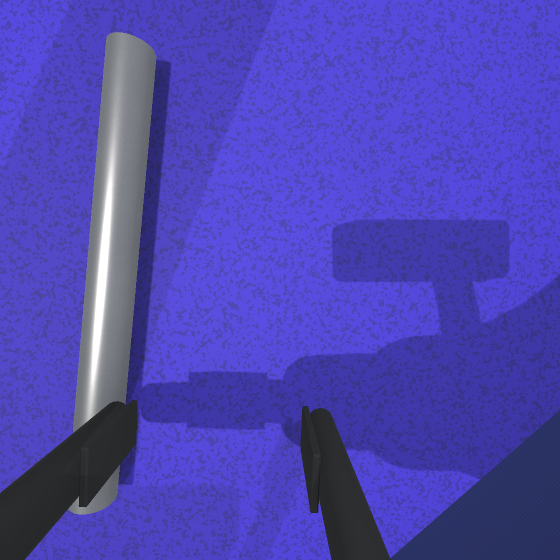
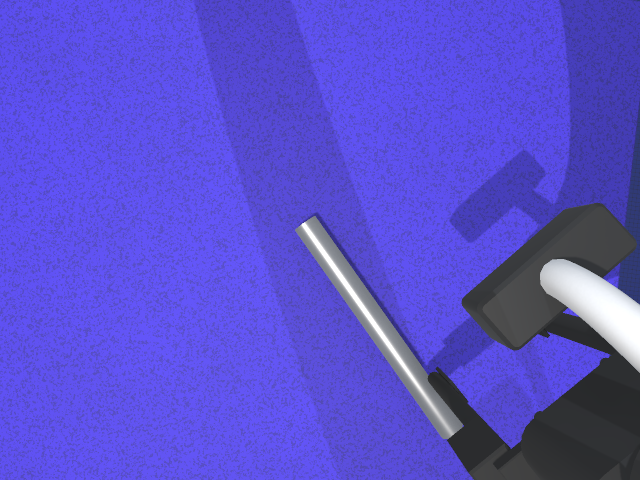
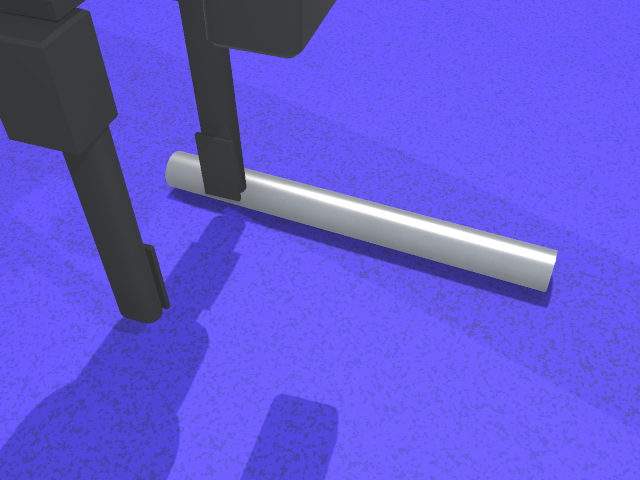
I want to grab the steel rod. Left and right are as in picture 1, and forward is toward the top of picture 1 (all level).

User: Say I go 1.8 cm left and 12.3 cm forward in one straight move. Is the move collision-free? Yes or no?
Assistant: No
